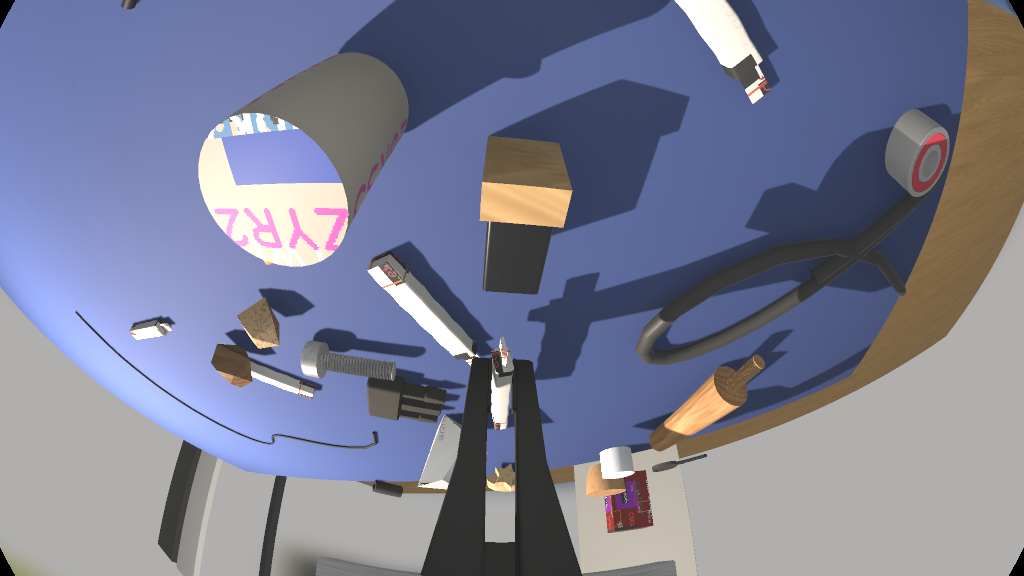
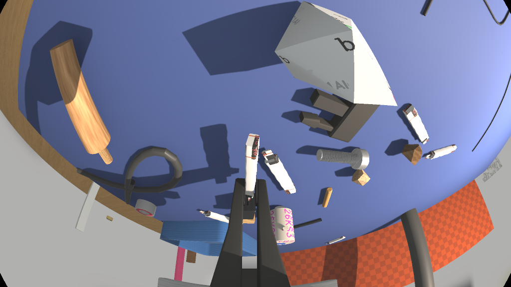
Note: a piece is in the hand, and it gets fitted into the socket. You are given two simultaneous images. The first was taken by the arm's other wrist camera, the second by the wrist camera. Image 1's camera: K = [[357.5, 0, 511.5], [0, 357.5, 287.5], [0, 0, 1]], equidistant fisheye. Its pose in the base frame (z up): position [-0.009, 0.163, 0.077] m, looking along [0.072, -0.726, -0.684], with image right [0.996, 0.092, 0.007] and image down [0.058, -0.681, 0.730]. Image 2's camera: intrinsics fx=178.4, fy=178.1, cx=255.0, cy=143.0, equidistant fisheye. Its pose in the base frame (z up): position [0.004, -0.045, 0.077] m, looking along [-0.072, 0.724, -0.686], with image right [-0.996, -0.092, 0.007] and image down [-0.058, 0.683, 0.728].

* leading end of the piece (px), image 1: (503, 343)
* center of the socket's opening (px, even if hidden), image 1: (510, 267)
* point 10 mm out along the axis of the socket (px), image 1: (506, 293)
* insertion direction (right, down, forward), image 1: [0.11, -0.68, -0.73]
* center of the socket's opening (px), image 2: (248, 201)
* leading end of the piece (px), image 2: (249, 197)
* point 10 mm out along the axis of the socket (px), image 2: (249, 196)
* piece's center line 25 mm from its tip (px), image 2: (250, 180)
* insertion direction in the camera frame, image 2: [-0.11, 0.68, 0.72]
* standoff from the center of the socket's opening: 23.6 mm
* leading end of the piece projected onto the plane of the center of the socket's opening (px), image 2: (247, 209)
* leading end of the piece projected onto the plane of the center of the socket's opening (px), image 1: (511, 288)
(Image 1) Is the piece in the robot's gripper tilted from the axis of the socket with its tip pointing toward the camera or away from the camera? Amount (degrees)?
0.7° toward
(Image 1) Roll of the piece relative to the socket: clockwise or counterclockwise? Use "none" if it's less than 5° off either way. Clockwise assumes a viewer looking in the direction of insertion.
clockwise
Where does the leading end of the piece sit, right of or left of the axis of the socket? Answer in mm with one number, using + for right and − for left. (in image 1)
1.2
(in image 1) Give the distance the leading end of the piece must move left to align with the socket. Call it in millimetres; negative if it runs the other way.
1.2
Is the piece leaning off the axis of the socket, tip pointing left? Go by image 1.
yes
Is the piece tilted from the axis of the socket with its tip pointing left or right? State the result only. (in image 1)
left
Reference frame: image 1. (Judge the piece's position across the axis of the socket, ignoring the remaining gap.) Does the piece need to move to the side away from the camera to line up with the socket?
Yes
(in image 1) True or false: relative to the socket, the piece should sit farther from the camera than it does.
True
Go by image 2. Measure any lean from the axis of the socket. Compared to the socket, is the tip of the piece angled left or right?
Right.
